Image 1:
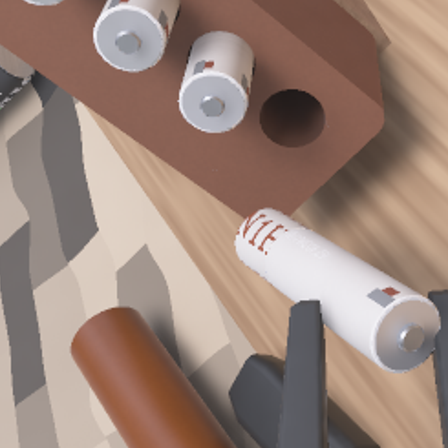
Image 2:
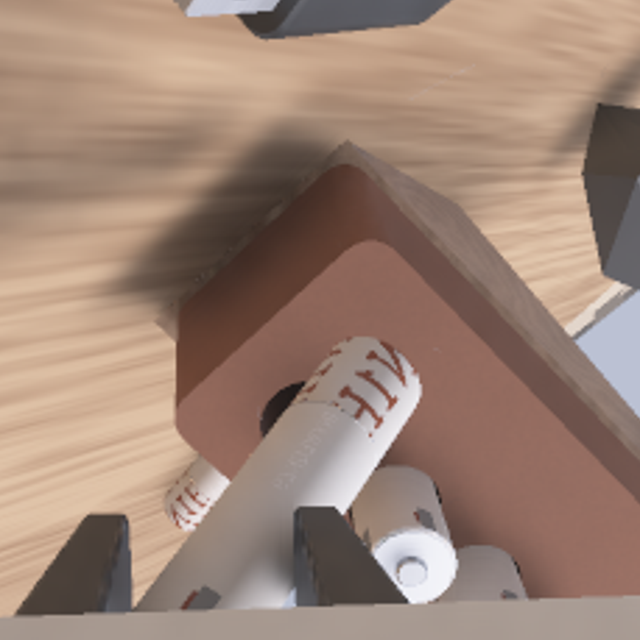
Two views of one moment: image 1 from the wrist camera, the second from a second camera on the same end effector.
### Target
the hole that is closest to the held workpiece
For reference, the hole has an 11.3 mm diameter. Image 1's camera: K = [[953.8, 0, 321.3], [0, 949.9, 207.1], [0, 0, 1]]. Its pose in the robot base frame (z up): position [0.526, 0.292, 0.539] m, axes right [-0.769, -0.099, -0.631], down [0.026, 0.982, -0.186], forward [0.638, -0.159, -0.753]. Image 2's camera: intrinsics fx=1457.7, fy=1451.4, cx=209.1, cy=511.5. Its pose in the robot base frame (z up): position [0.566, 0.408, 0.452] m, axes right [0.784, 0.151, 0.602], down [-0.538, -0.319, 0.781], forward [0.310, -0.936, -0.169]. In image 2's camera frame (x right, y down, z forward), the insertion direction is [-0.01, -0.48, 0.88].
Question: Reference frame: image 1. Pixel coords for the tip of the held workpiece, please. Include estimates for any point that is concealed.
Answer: (263, 238)
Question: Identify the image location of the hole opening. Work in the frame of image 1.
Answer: (292, 118)
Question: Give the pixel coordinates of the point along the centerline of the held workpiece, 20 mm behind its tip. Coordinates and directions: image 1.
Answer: (319, 276)
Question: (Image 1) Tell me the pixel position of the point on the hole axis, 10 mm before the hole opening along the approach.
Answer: (290, 147)
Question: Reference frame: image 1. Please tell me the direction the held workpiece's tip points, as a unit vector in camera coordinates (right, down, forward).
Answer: [-0.46, -0.25, 0.85]
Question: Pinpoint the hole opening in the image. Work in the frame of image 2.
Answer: (308, 425)
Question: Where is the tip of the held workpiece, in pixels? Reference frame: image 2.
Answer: (374, 377)
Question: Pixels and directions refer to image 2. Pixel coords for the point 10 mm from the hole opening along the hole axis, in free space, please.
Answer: (314, 462)
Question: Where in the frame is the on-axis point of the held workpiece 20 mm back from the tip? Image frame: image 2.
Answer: (291, 492)
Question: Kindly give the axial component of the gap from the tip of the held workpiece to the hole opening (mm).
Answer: 16.6 mm
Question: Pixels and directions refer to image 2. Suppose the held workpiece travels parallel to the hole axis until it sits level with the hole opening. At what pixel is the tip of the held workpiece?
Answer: (358, 319)
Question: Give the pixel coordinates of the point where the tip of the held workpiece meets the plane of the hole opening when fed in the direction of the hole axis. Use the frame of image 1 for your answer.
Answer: (268, 185)
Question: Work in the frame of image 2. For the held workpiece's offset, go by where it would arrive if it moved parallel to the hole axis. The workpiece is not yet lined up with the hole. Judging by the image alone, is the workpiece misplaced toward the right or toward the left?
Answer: Toward the right
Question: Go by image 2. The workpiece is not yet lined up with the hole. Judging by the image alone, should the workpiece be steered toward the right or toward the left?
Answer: Toward the left
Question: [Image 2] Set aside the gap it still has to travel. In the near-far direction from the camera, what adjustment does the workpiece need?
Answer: Move it farther from the camera.
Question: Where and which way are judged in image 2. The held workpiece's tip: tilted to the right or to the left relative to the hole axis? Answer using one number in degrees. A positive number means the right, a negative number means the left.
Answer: 31.0
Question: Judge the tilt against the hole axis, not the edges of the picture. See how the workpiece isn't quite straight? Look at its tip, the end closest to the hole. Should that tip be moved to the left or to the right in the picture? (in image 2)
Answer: Left
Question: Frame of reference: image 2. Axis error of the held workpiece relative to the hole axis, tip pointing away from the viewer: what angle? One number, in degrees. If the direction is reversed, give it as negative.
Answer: -7.6
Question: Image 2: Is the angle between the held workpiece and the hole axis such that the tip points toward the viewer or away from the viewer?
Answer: toward
